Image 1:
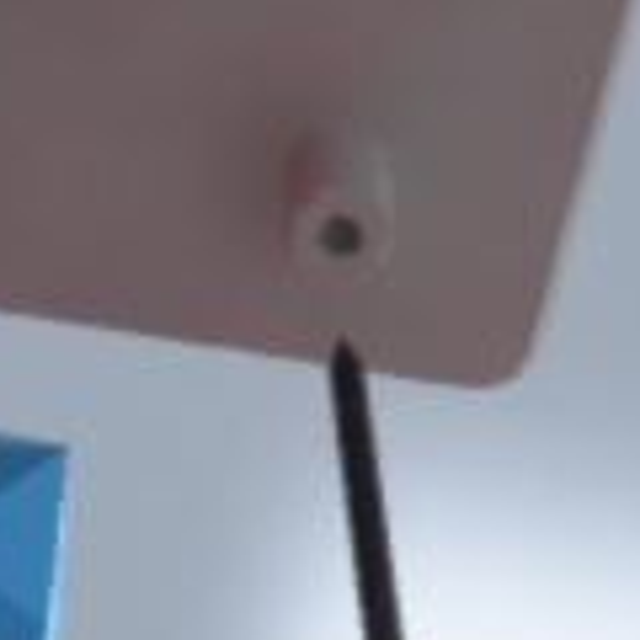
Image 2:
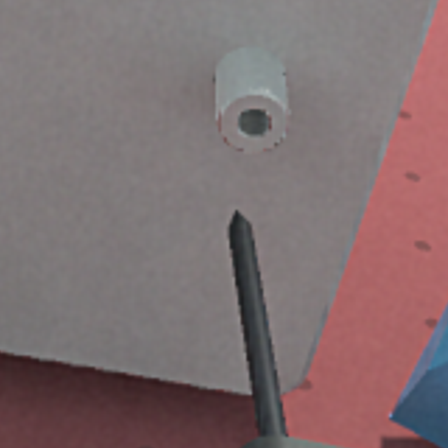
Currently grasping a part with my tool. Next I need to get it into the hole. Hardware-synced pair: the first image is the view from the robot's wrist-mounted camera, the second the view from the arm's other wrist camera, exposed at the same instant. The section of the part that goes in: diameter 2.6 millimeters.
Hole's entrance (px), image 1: (338, 238)
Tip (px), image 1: (341, 339)
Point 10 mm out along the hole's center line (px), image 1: (338, 305)
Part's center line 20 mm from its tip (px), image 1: (365, 511)
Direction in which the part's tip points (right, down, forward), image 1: [-0.10, -0.58, 0.81]
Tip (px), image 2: (236, 211)
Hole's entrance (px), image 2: (253, 123)
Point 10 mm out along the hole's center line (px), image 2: (257, 169)
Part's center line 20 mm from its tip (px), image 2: (252, 311)
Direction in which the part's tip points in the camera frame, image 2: [-0.09, -0.47, 0.88]
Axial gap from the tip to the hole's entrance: 19.0 mm
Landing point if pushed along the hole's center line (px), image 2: (230, 121)
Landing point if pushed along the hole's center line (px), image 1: (341, 208)
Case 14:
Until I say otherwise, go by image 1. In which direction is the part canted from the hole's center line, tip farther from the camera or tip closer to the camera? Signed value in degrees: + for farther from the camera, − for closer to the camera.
-2
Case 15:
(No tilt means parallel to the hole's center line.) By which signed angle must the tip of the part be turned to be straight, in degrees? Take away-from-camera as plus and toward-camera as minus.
+2°
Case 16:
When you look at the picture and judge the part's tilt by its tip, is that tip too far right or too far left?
The tip is too far left.
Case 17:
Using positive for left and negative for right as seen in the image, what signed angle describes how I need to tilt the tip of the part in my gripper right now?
-4°
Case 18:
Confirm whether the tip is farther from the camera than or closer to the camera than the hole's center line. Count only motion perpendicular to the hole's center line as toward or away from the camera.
Closer
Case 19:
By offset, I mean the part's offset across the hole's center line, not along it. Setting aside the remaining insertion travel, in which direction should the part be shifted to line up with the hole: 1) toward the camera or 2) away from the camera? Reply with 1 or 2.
2
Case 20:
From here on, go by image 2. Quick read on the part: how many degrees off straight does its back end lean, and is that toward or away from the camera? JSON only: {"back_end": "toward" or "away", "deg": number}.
{"back_end": "toward", "deg": 4}
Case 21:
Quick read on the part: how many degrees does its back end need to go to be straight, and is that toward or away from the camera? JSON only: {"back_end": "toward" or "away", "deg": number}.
{"back_end": "away", "deg": 4}
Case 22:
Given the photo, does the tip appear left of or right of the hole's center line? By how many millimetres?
2.7 mm left
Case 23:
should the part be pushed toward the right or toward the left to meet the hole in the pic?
toward the right
